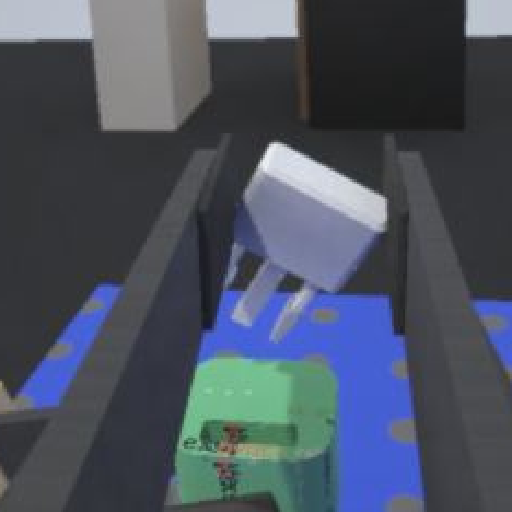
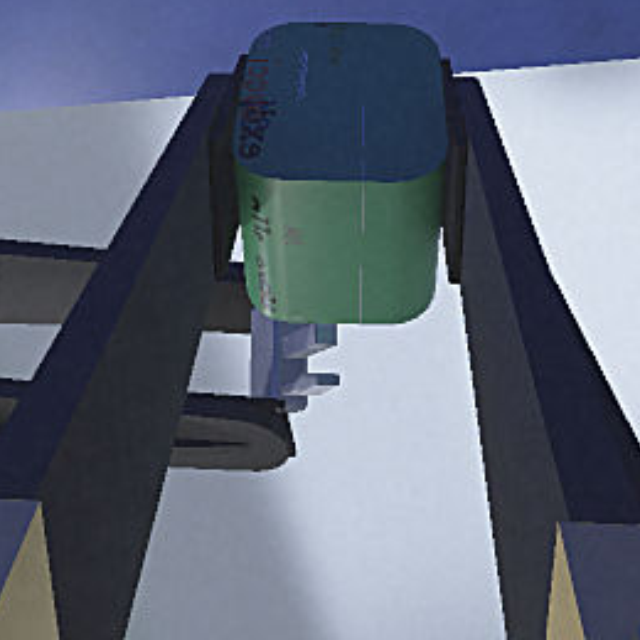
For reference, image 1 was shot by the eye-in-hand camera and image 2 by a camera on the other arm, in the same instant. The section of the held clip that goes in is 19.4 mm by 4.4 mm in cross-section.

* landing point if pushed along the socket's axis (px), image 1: (252,415)
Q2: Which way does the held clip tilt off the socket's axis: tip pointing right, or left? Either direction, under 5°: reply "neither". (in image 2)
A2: right
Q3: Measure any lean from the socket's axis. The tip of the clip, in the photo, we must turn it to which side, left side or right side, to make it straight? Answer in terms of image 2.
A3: left
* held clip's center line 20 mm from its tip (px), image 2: (297,346)
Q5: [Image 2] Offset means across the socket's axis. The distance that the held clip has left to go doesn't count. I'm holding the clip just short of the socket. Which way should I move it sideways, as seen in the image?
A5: Left.
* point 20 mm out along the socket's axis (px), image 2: (297,309)
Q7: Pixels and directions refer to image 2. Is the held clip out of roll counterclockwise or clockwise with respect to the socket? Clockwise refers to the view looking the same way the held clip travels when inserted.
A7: clockwise
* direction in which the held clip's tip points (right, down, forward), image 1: [-0.34, 0.65, 0.68]
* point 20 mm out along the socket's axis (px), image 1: (242,357)
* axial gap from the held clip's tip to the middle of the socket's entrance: 26.5 mm
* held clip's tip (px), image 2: (326,333)
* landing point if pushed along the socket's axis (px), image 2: (324,233)
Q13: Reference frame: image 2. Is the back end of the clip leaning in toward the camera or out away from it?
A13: away
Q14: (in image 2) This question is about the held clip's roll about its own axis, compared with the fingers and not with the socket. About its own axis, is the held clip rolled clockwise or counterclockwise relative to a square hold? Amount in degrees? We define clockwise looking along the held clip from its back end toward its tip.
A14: 17° clockwise
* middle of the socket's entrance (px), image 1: (249,432)
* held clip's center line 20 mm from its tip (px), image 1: (275,266)
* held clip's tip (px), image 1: (243,315)
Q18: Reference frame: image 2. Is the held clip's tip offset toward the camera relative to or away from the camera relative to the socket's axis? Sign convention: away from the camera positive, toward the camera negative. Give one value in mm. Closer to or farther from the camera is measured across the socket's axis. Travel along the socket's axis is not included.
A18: -0.6
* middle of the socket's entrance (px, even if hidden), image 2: (293,232)
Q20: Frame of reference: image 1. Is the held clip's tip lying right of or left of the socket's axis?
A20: right
